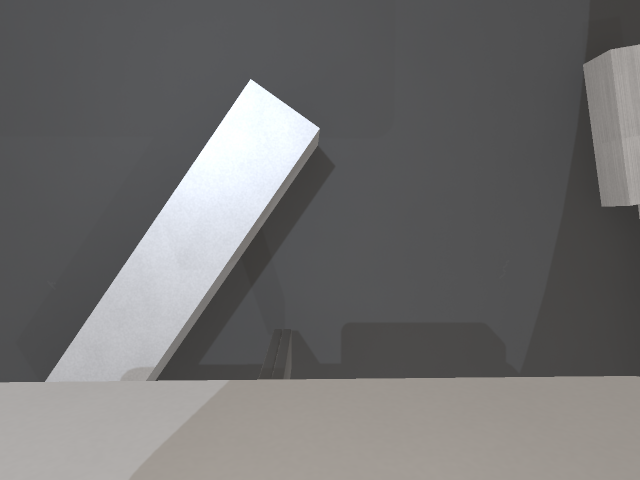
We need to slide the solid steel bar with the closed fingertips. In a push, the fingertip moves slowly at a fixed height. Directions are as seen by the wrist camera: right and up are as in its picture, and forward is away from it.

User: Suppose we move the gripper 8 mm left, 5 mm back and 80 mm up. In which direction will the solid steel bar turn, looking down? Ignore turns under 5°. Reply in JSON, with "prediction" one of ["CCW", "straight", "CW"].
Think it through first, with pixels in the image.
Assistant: The push goes from (282, 347) to (259, 129).
In the image, it goes mostly up.
The center of mass is at (172, 283). Projected to the push's height, it's at (177, 281).
The push's line passes right of the center of mass.
Pushing up, right of the center of mass, turns it counterclockwise.
Answer: {"prediction": "CCW"}
